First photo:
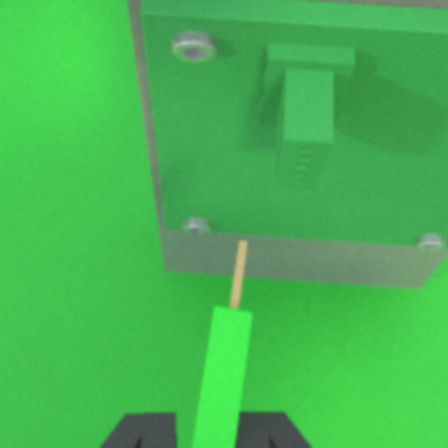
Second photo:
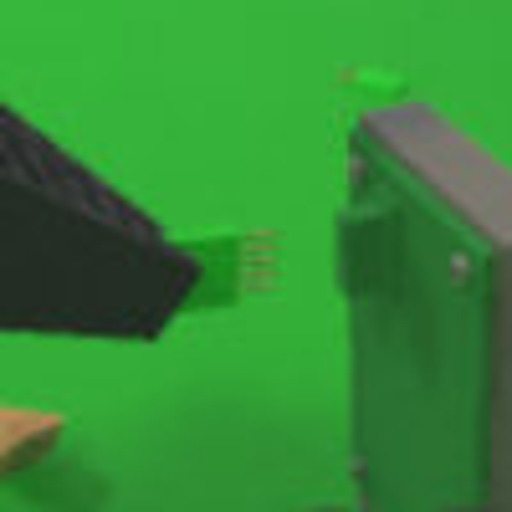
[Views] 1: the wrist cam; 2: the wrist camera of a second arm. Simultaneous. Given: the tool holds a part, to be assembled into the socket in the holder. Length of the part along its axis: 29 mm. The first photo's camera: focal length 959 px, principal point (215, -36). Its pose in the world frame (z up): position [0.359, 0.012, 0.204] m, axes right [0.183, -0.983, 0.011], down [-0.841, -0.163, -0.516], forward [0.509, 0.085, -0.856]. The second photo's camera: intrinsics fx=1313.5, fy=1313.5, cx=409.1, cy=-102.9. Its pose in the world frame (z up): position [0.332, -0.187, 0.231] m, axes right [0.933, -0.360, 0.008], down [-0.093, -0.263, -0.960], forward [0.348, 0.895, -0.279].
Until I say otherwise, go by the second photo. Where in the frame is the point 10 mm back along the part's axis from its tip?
(220, 266)
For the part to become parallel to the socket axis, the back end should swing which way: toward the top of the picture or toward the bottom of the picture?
down
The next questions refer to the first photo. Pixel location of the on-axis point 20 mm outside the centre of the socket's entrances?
(297, 366)
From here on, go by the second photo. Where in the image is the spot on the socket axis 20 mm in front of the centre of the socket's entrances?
(233, 284)
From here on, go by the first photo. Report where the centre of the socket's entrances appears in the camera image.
(301, 166)
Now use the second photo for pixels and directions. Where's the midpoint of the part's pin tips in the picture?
(275, 259)
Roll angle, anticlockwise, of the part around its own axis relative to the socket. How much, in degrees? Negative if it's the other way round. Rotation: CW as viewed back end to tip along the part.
0.0
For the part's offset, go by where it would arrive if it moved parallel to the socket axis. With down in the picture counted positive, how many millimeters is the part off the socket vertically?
-2 mm
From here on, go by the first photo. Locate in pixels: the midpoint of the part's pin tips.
(241, 259)
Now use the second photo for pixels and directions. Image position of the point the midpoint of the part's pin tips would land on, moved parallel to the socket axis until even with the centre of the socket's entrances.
(326, 246)
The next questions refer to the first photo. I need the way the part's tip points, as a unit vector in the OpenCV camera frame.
[0.16, -0.79, 0.59]
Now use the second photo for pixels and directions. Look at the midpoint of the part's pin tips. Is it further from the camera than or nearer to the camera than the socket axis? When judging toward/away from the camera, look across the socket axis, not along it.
further
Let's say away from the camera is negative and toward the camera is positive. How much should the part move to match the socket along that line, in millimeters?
+6 mm
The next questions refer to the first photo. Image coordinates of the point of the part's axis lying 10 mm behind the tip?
(226, 360)
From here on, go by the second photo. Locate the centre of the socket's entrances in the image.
(340, 255)
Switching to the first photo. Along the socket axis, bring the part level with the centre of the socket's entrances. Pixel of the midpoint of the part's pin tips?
(245, 167)
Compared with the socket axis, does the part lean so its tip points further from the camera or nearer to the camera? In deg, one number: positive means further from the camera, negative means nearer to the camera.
+5.5
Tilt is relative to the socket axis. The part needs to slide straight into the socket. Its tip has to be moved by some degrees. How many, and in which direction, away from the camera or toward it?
5.5 degrees, toward the camera.
